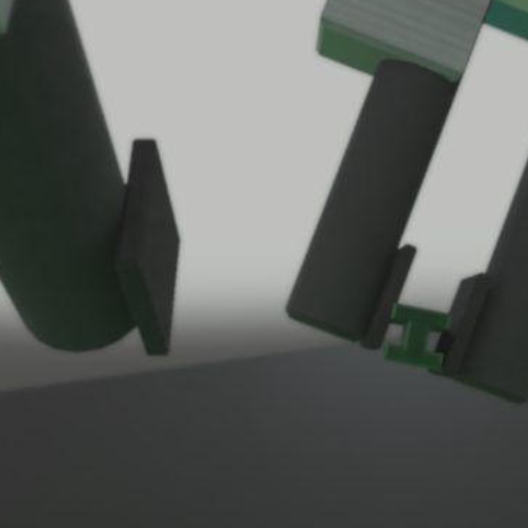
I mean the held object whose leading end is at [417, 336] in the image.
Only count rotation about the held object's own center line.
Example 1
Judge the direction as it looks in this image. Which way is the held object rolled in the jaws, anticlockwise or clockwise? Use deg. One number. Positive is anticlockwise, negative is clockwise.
9
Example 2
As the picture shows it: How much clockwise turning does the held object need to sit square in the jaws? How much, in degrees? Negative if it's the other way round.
9
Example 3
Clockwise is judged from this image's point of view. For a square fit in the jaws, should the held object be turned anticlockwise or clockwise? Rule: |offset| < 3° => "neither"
clockwise
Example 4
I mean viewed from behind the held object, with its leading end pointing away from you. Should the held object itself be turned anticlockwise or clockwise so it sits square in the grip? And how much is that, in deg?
9° anticlockwise
